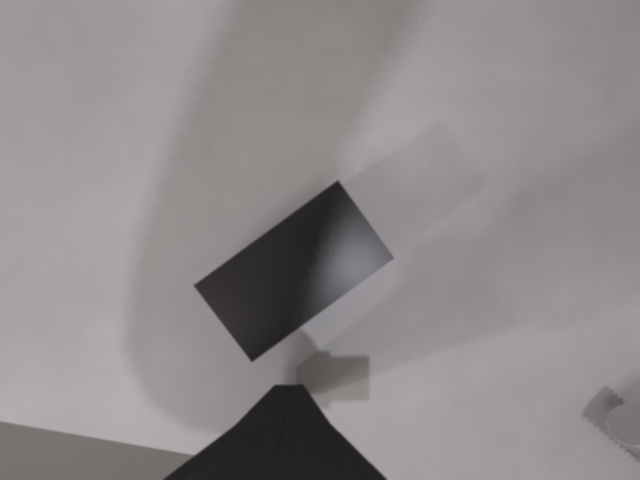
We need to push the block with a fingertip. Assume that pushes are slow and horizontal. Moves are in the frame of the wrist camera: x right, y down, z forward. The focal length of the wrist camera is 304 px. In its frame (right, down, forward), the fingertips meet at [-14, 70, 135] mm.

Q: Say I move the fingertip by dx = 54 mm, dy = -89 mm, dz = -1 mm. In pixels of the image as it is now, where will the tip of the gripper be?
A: [411, 197]

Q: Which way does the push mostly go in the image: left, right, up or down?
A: up

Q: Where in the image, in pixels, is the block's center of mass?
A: [296, 266]

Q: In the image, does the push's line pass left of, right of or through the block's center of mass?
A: Right of it

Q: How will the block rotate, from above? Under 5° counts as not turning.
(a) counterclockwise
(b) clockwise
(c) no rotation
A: a

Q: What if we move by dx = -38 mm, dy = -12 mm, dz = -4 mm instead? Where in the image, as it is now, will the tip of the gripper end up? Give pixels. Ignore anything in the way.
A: [198, 374]

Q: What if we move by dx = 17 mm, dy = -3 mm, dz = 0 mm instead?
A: [328, 390]
